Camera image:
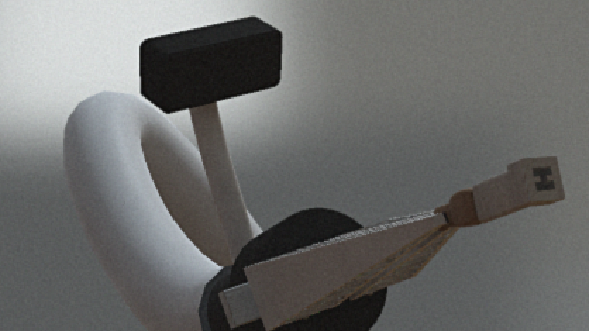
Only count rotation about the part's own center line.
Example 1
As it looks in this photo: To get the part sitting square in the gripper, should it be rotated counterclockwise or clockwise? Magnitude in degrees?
11° counterclockwise
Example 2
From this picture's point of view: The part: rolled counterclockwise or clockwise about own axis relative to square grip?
clockwise
